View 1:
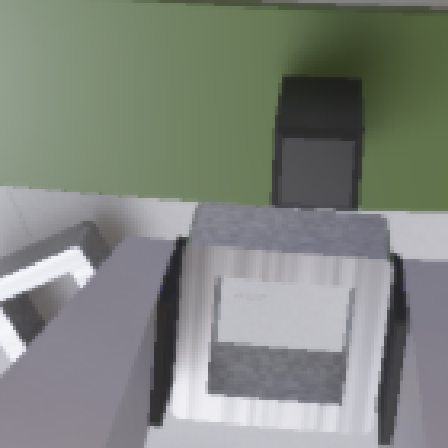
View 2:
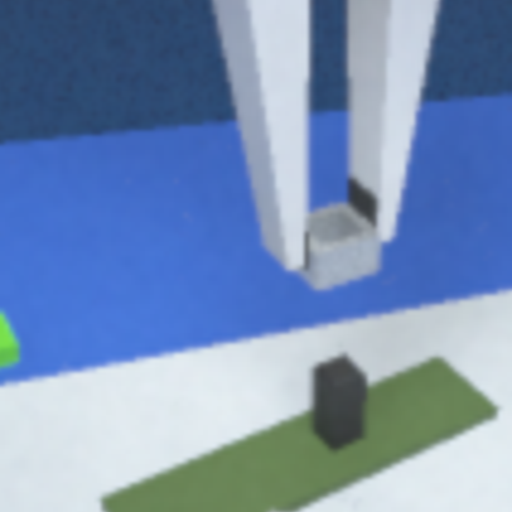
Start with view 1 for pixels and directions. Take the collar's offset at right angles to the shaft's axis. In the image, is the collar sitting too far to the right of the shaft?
No
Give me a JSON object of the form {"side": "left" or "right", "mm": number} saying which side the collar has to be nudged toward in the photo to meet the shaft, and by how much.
{"side": "right", "mm": 2.6}
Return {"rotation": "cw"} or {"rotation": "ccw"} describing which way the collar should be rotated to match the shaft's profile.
{"rotation": "ccw"}
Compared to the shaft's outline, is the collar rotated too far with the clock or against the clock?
with
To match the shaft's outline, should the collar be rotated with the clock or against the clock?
against
